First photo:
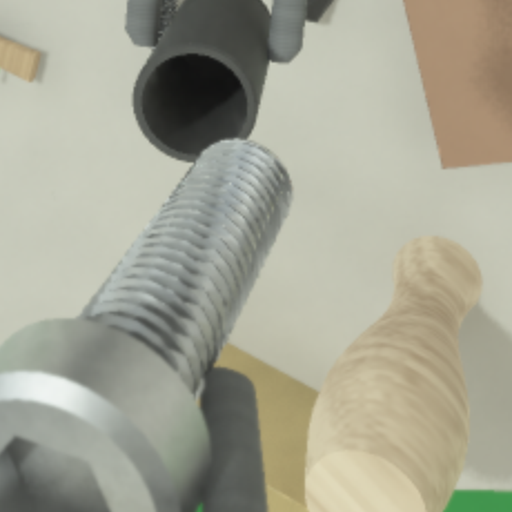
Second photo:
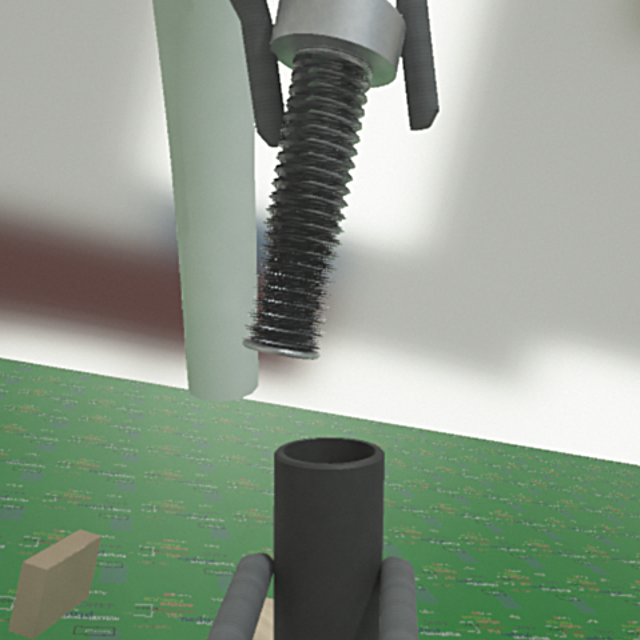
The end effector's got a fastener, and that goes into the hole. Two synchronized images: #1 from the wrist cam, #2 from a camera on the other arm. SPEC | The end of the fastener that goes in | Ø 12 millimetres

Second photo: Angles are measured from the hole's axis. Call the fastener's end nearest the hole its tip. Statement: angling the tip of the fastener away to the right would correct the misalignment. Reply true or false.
true
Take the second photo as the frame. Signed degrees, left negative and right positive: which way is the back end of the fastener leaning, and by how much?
+10°
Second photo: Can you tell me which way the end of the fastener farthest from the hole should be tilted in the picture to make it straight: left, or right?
Left
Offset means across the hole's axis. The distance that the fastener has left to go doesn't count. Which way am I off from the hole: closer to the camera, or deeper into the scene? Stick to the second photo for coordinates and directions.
Deeper into the scene.
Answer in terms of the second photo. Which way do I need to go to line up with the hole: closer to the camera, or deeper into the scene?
Closer to the camera.
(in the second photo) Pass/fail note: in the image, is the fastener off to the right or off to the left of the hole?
Off to the left
